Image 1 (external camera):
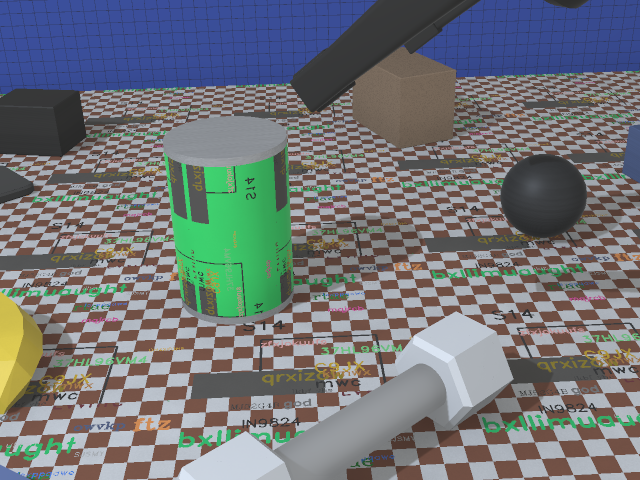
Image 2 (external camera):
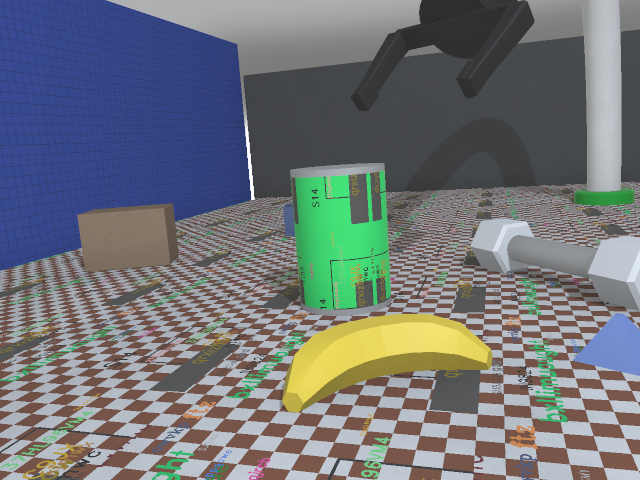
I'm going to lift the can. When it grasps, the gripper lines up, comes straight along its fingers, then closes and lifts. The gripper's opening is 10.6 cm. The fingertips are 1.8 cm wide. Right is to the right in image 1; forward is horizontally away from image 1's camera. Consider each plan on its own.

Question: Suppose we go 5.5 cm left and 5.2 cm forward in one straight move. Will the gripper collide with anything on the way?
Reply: No.

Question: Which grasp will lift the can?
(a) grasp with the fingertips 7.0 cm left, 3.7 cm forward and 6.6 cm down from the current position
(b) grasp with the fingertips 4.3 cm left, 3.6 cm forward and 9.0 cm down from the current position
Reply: (a)

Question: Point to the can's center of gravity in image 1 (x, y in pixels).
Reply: (231, 218)
